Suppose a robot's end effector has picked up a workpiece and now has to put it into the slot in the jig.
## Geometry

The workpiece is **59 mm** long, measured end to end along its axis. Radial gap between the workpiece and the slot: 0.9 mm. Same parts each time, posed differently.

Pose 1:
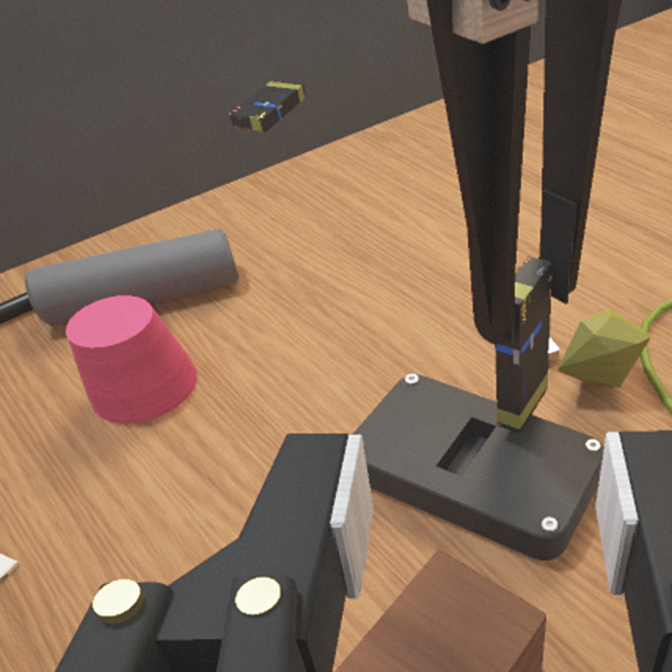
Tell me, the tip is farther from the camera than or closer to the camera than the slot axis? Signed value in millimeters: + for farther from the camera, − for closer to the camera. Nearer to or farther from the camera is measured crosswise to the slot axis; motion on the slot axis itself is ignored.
13.2
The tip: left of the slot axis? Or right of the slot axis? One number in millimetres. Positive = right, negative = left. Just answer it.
21.4
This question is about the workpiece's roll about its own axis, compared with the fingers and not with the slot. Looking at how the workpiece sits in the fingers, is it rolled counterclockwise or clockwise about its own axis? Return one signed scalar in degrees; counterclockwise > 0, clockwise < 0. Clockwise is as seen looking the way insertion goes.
16
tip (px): (523, 407)
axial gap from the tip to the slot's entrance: 5.7 mm

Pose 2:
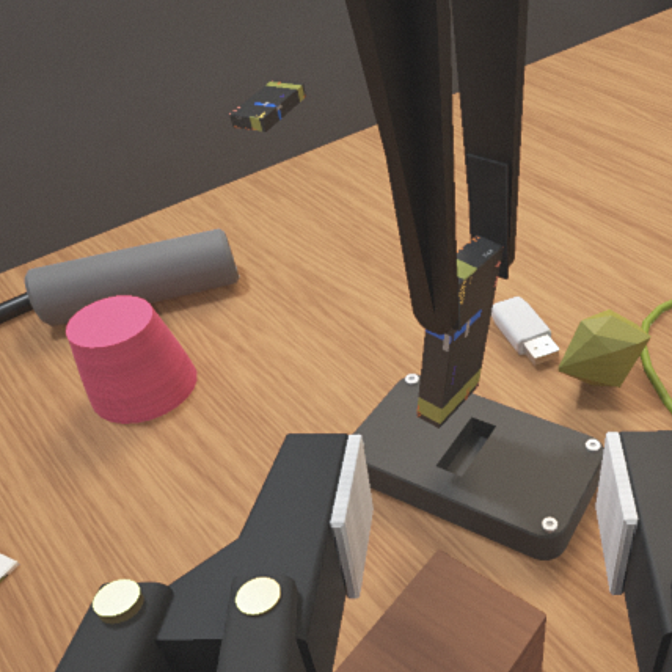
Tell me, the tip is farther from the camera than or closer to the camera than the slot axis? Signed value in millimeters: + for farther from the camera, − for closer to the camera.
-0.4
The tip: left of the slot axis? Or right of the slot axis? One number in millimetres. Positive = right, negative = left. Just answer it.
-5.3
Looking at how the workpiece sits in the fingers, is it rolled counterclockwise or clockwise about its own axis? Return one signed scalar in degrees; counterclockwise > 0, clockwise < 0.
0
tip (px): (448, 401)
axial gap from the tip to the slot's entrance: 24.6 mm

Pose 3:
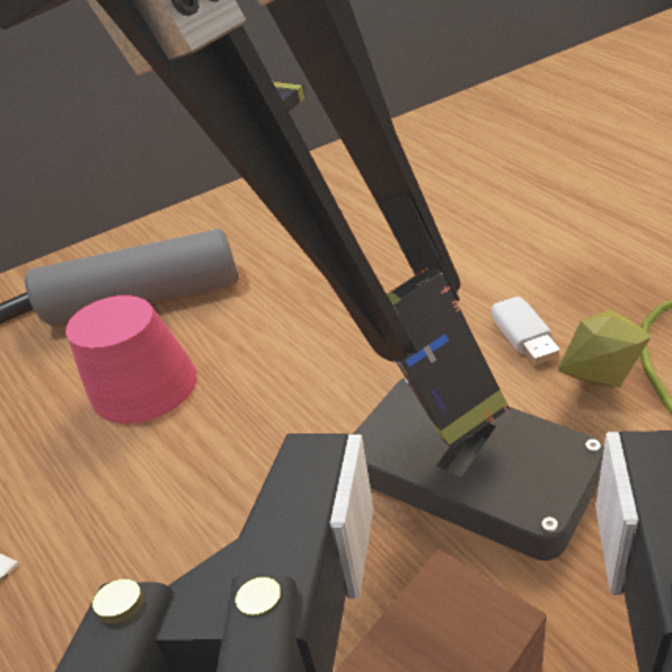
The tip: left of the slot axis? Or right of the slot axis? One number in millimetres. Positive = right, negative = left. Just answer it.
3.8
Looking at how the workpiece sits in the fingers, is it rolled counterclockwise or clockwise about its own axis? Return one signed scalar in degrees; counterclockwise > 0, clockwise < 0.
-31
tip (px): (475, 424)
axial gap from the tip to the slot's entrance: 11.6 mm

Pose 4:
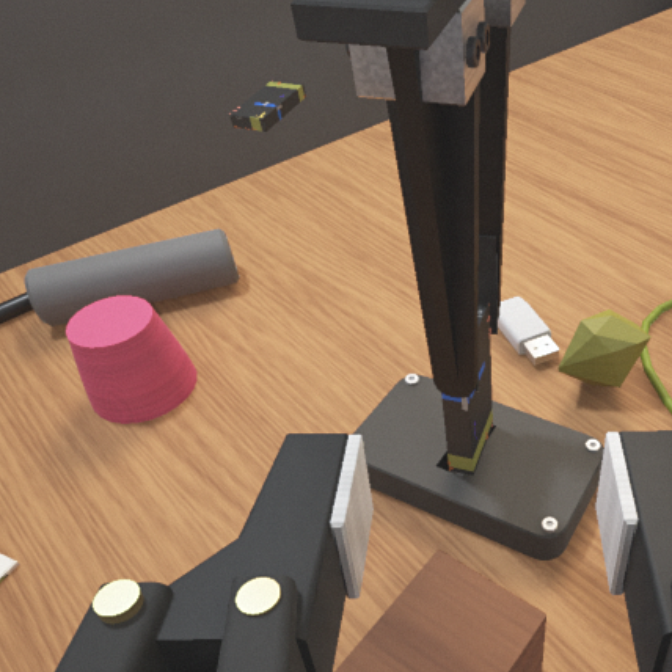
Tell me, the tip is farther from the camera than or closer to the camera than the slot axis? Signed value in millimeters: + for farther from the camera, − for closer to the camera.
-1.2
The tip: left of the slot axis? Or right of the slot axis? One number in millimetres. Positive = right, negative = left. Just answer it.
1.8
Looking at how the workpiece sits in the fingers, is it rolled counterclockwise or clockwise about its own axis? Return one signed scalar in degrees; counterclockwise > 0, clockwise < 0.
-3
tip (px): (471, 447)
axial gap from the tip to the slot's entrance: 0.2 mm

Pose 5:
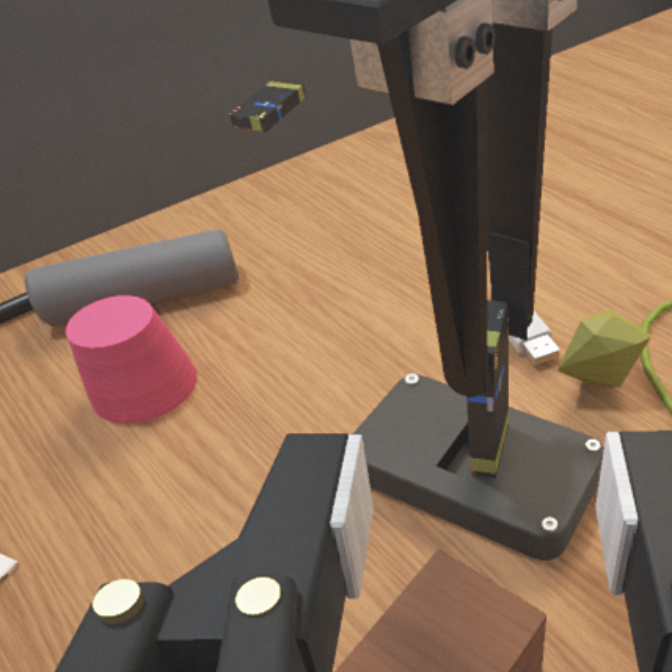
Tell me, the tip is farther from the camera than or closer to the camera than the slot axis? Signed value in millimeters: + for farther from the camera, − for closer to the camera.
-3.1
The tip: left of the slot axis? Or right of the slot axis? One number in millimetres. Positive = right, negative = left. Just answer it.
8.6
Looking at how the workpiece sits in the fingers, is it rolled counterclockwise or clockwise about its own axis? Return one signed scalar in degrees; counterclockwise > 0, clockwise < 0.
17
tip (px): (490, 450)
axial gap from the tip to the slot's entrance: 0.4 mm

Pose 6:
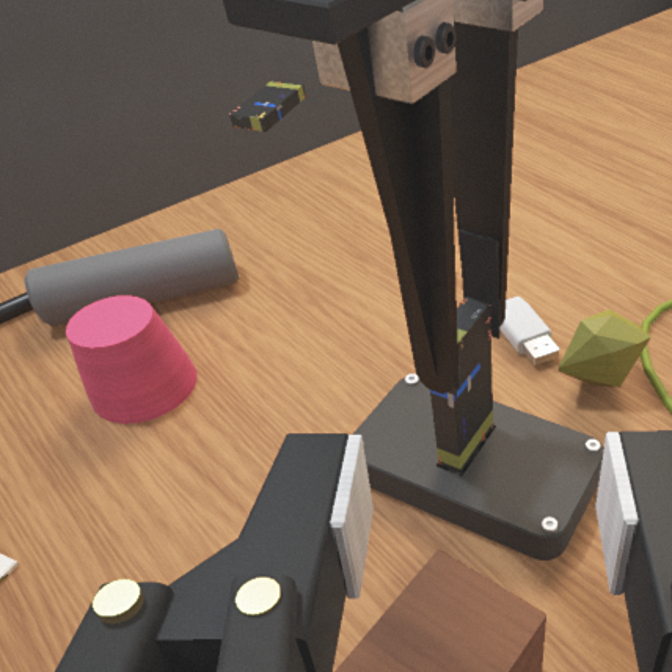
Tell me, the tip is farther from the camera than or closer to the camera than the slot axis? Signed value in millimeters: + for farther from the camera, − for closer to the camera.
0.0
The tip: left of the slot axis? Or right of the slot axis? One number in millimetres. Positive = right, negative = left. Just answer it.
0.0
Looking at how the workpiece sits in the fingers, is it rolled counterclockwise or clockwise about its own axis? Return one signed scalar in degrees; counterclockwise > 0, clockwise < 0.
0
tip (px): (466, 445)
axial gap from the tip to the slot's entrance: 0.1 mm

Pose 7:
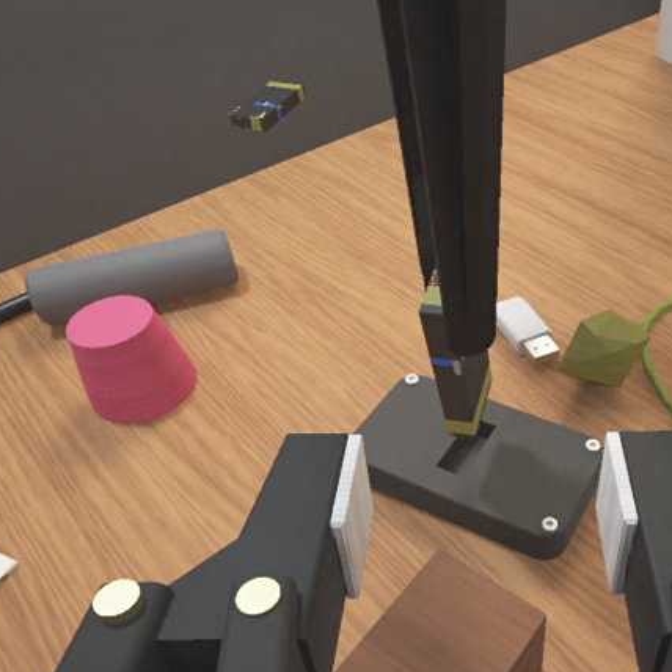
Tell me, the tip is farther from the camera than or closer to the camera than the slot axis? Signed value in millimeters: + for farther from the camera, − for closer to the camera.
-4.6
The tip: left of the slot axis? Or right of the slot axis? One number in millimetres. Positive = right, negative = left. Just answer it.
2.5
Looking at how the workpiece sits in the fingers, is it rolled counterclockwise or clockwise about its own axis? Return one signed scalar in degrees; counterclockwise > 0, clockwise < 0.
-29
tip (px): (471, 407)
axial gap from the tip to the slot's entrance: 25.2 mm

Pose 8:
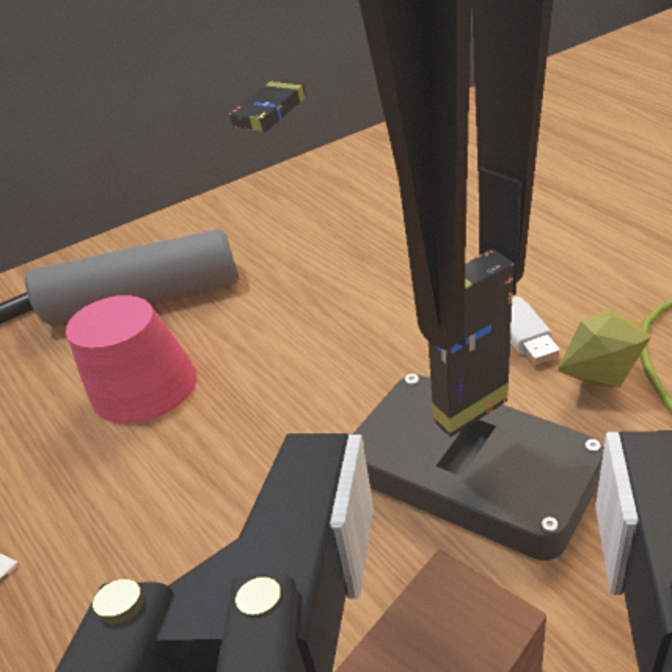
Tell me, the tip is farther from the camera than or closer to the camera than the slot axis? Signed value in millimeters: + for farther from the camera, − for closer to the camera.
-4.8
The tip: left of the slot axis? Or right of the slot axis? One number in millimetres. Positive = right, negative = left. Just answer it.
2.4
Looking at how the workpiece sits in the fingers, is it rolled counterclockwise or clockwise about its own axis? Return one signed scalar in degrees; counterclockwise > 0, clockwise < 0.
-17
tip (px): (471, 411)
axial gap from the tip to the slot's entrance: 23.2 mm
